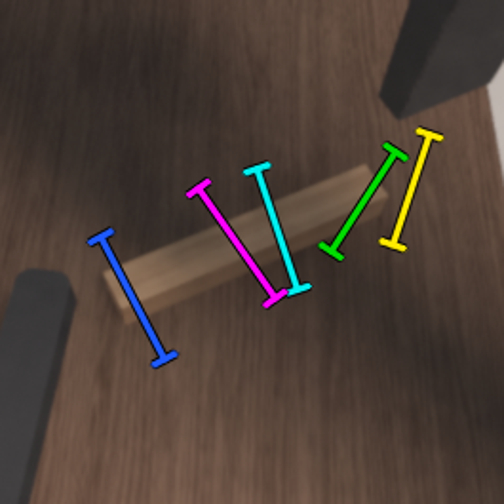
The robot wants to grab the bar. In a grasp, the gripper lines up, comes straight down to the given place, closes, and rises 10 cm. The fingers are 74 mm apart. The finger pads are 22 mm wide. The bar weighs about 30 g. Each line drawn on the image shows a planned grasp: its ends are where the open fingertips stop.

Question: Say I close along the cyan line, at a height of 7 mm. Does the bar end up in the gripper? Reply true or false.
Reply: true
